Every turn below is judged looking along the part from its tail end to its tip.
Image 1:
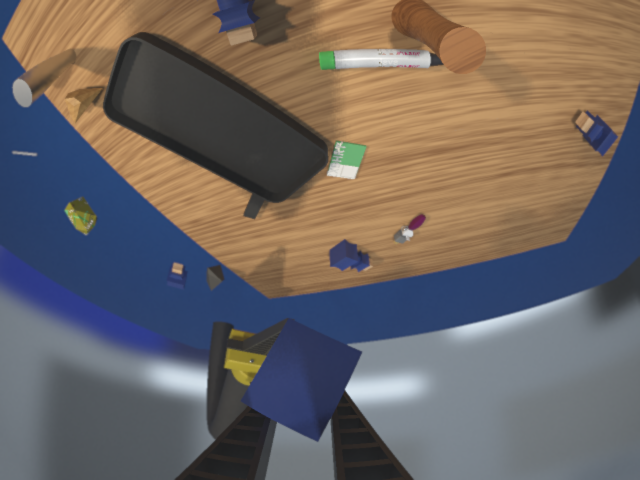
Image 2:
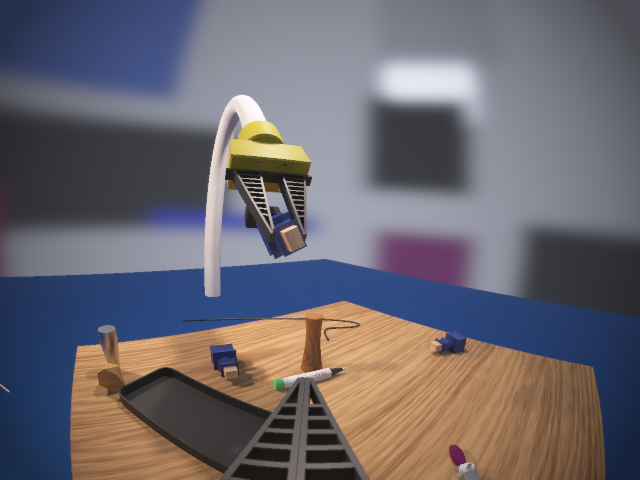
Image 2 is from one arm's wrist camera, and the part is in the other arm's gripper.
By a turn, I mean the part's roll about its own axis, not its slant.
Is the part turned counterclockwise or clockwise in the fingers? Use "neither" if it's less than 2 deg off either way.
Clockwise
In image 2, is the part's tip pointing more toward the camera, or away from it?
Toward
